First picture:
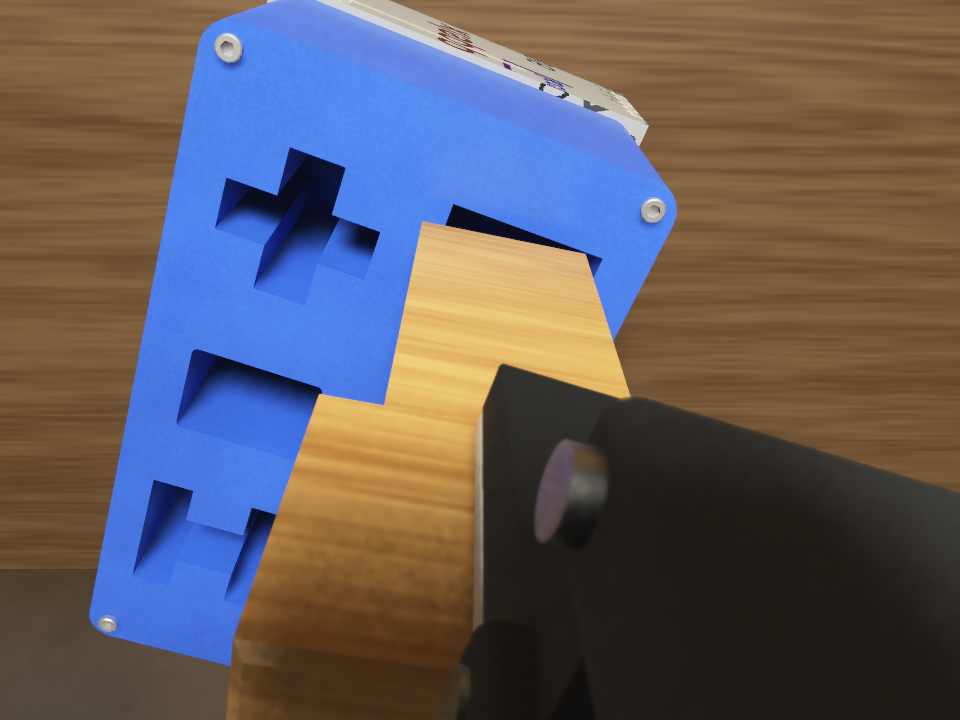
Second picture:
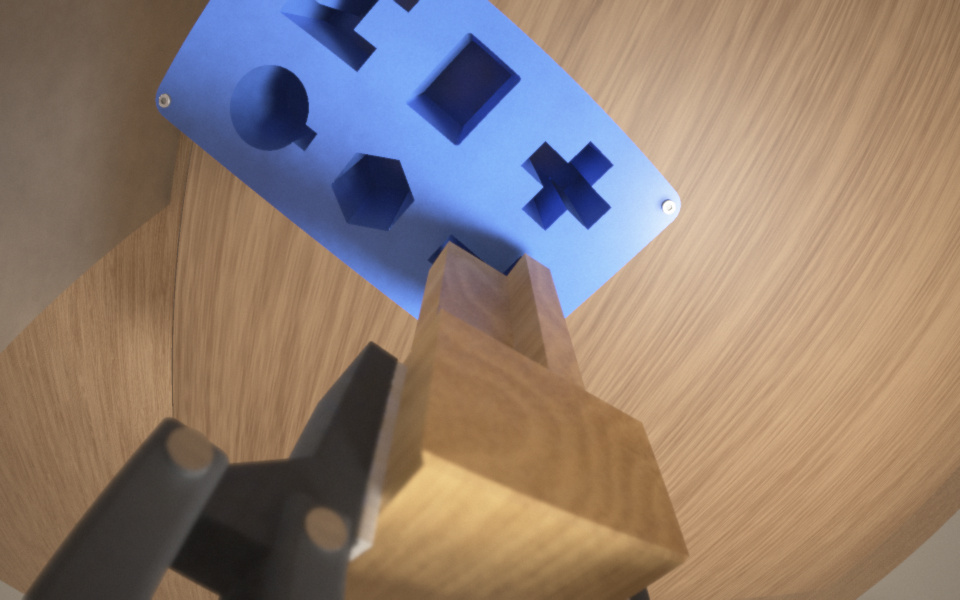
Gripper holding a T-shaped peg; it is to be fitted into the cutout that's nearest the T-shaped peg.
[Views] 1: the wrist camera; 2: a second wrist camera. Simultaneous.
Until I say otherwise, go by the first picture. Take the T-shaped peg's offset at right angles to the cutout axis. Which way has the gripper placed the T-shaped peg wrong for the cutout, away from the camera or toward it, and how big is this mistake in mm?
Toward the camera, 1 mm.
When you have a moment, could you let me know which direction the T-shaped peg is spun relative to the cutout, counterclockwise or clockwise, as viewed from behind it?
Counterclockwise
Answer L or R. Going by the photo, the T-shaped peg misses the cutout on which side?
L
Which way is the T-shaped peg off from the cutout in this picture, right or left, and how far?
Left, 3 mm
